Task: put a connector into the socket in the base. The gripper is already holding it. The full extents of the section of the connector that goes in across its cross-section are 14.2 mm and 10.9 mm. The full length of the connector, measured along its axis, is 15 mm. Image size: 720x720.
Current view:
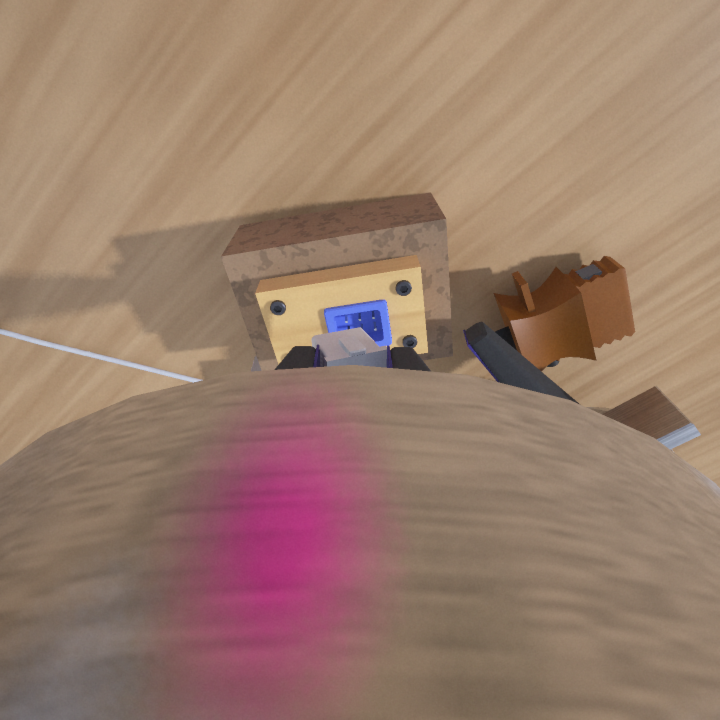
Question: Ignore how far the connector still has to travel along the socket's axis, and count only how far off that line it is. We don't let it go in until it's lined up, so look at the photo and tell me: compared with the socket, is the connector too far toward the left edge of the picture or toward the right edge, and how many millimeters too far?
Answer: Toward the left edge, 6.1 mm
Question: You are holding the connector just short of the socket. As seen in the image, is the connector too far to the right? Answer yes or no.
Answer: No
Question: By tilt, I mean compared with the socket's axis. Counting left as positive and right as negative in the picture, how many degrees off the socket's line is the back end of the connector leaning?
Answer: -21°
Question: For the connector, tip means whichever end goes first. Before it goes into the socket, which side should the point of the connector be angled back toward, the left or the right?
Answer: It should be angled back toward the right.
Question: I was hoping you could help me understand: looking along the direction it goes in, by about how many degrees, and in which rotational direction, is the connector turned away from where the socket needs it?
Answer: 10° clockwise
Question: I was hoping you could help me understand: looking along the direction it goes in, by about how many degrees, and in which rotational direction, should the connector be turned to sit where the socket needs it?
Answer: 10° counterclockwise
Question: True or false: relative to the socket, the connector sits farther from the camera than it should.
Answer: False
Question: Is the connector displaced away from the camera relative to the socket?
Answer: No
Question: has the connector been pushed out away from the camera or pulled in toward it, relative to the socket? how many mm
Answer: pulled in toward the camera, 4.3 mm
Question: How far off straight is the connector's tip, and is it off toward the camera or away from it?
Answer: 6°, away from the camera
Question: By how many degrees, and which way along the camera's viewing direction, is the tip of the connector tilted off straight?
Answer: 6° away from the camera
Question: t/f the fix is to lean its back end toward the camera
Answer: false
